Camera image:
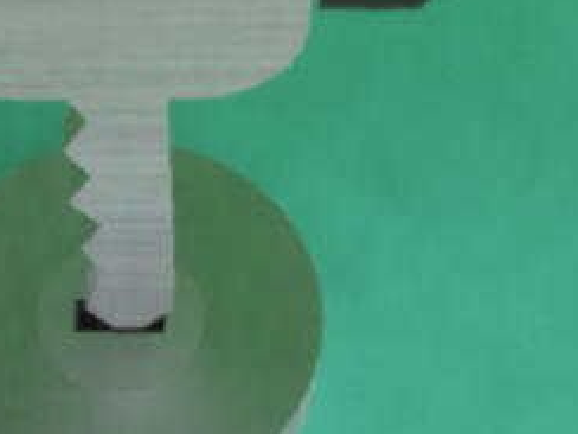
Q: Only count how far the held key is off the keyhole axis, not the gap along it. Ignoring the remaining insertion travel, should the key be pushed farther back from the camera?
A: Yes.

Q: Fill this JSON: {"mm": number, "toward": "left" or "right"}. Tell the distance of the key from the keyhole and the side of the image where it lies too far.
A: {"mm": 0.7, "toward": "right"}

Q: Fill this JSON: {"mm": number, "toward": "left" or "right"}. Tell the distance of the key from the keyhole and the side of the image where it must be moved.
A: {"mm": 0.7, "toward": "left"}
